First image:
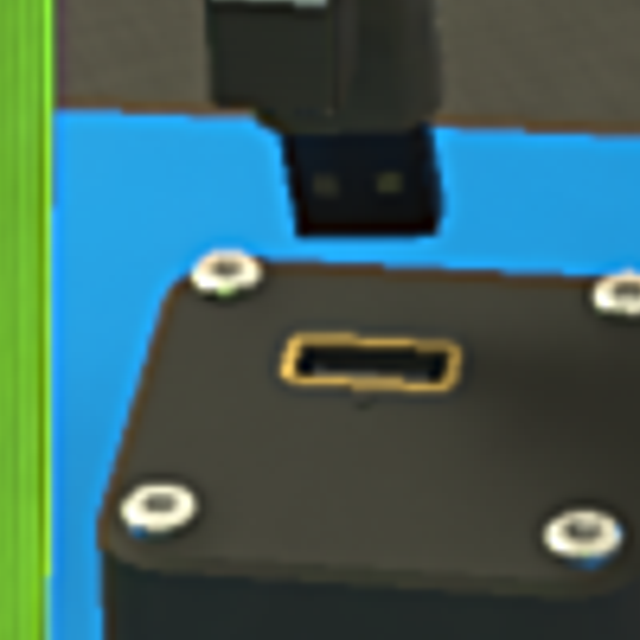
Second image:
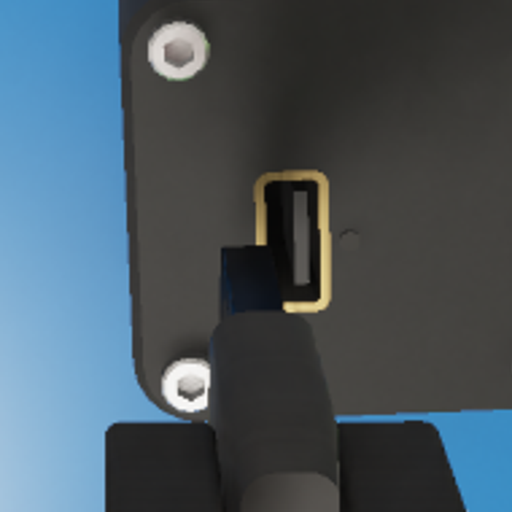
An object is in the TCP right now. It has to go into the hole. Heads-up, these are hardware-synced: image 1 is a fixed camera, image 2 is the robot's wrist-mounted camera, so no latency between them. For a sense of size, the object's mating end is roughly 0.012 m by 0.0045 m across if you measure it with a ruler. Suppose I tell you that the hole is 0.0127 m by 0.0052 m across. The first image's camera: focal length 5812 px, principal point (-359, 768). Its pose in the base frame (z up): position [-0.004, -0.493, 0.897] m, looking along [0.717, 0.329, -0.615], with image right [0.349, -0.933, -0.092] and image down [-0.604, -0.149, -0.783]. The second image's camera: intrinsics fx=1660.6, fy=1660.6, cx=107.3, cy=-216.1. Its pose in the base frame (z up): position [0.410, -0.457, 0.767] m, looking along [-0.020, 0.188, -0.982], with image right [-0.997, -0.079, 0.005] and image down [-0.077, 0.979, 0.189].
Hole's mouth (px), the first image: (371, 362)
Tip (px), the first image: (371, 226)
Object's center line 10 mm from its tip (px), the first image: (354, 125)
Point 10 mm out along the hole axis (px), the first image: (369, 262)
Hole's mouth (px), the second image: (292, 242)
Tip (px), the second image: (244, 301)
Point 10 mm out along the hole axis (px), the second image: (305, 292)
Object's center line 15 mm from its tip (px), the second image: (264, 412)
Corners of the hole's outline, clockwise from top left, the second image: (264, 181), (318, 178), (321, 302), (267, 304)
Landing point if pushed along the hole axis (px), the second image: (235, 250)
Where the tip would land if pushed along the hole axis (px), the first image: (373, 325)

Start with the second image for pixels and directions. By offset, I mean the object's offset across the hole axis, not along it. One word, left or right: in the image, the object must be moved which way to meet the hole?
right

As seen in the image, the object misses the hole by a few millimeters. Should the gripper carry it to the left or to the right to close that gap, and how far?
To the right, 6 mm

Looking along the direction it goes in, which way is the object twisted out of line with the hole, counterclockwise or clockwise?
It's twisted 2° clockwise out of line.

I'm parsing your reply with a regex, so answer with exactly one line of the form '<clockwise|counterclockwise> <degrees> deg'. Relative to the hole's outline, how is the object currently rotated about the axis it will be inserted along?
clockwise 2 deg

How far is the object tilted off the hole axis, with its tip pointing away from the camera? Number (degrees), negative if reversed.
-7

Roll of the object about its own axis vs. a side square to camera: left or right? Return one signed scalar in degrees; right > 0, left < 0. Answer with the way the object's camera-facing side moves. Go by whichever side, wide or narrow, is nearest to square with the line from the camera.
10

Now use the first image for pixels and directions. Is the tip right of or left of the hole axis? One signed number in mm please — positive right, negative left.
0
